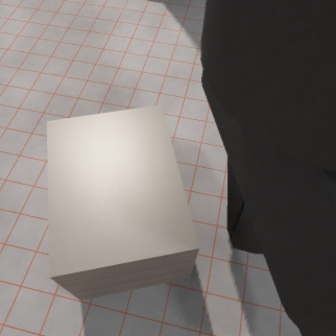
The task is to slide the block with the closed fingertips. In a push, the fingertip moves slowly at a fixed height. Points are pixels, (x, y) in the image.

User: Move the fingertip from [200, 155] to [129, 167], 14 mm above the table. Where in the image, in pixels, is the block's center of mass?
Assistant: [120, 202]

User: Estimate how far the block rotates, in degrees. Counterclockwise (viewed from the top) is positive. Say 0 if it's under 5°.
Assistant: 17
